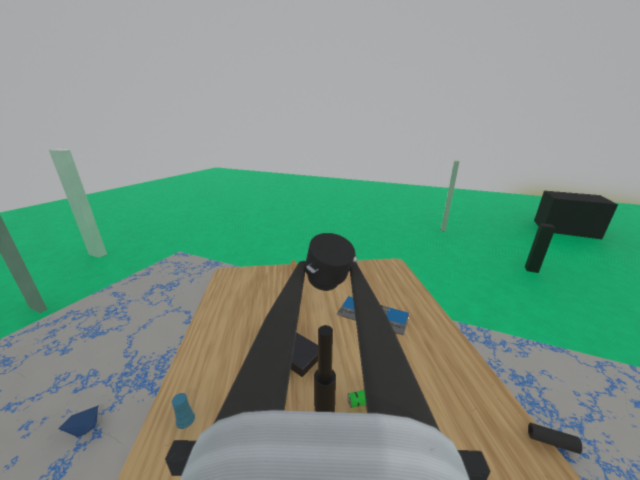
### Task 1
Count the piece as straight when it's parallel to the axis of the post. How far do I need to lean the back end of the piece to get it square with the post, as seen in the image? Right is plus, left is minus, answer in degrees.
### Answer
-11°
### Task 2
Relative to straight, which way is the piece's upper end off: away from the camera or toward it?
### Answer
Its upper end is off toward the camera.
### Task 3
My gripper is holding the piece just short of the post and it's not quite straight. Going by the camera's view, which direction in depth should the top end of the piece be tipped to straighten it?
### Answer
Away from the camera
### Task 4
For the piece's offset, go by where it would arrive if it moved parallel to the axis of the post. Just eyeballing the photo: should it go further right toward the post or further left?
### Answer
It should go further right.
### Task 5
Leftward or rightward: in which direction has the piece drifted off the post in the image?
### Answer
Leftward
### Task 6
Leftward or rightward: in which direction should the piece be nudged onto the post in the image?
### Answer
Rightward
